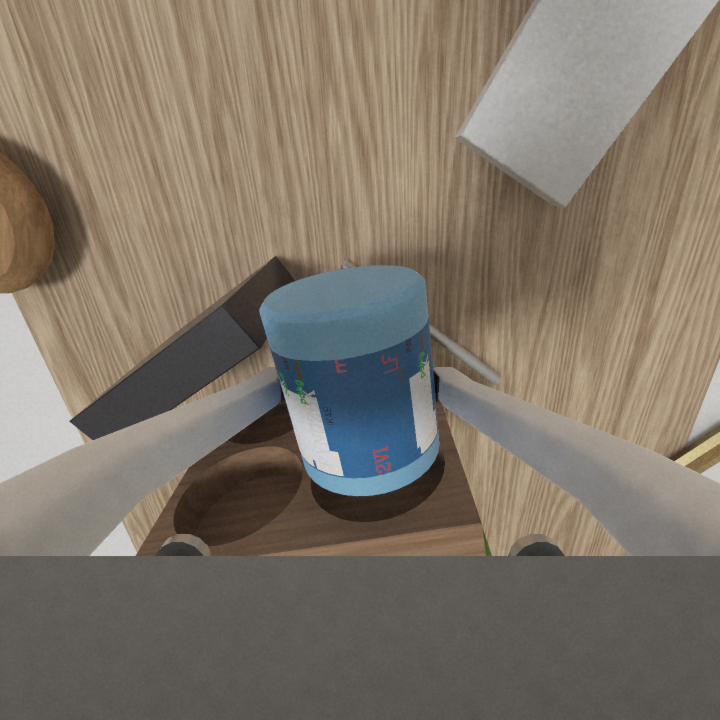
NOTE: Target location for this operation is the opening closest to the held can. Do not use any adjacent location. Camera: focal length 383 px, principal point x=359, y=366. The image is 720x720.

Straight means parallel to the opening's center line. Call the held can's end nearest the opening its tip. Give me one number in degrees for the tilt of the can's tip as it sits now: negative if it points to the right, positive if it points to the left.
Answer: +4°
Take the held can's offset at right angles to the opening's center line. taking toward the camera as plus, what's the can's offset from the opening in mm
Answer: +3.1 mm
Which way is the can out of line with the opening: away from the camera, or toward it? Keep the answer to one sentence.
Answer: It is out of line toward the camera.
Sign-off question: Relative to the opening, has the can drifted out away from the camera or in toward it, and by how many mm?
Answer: In toward the camera, 3.1 mm
